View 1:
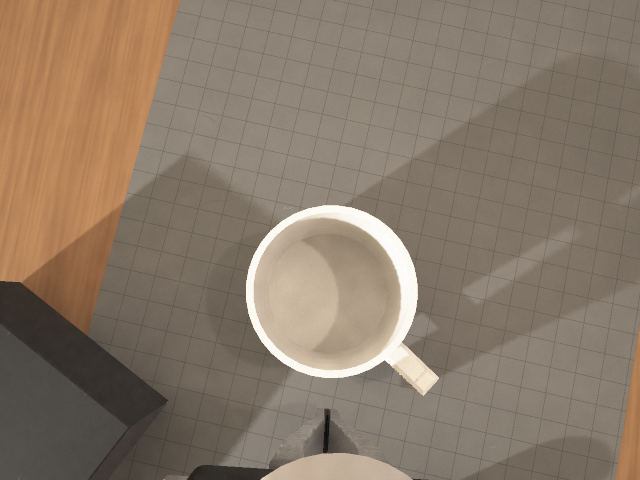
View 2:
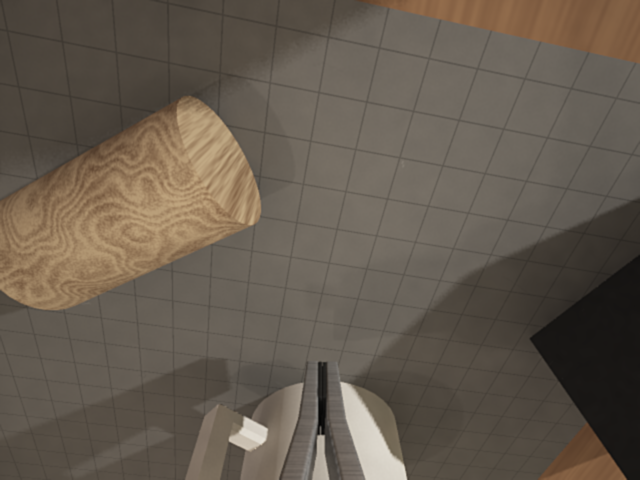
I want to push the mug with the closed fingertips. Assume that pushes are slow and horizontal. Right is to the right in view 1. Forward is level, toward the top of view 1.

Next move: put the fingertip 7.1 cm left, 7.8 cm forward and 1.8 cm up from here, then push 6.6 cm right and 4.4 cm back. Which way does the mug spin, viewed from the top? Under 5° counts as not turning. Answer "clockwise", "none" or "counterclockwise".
counterclockwise
